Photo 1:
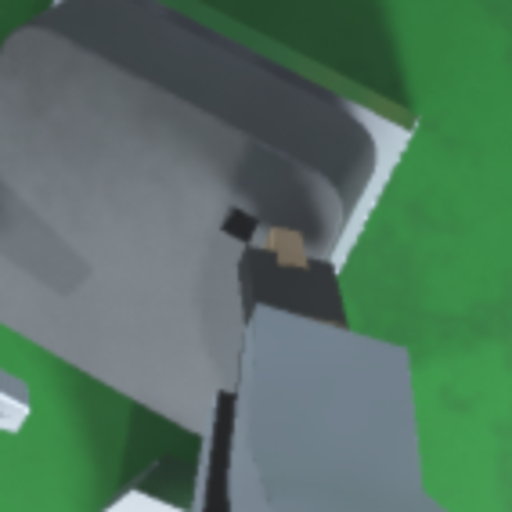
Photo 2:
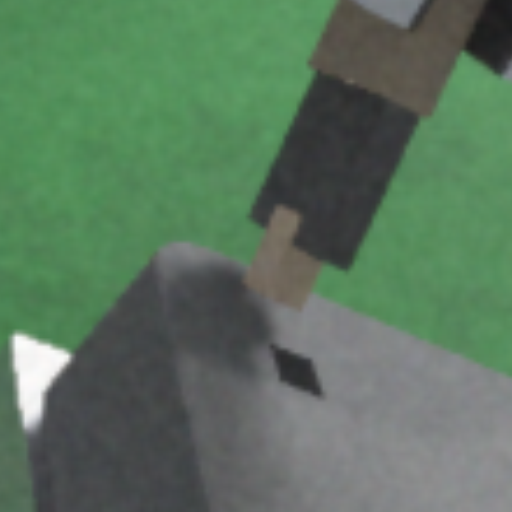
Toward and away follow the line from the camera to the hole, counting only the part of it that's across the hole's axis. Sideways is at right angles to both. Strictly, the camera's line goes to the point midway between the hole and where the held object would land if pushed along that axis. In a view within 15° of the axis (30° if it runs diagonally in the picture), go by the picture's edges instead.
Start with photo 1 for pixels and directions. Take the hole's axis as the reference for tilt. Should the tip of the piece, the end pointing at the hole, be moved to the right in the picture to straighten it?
Yes
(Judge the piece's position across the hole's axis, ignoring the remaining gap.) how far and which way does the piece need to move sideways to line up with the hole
6.9 mm left
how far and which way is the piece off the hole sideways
6.9 mm right
